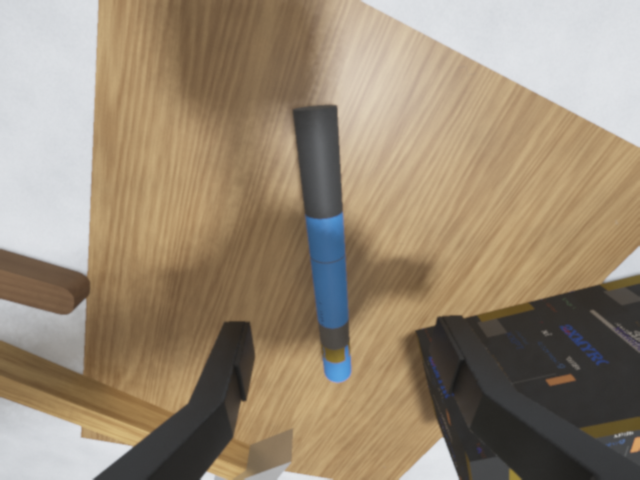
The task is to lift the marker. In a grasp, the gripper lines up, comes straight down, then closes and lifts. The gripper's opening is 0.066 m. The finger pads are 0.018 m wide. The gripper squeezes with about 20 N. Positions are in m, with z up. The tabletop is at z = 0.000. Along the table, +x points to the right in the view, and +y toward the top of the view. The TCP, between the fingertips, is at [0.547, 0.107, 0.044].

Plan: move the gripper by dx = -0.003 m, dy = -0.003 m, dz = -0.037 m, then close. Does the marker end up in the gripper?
Yes
